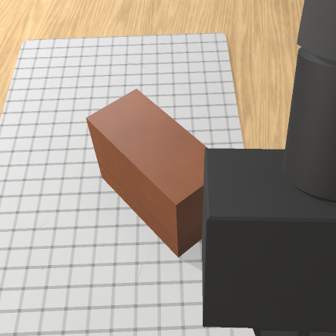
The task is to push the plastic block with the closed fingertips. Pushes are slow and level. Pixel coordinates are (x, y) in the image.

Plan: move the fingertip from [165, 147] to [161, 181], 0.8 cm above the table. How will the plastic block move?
It slides, and turns counterclockwise by about 10° (seen from above).
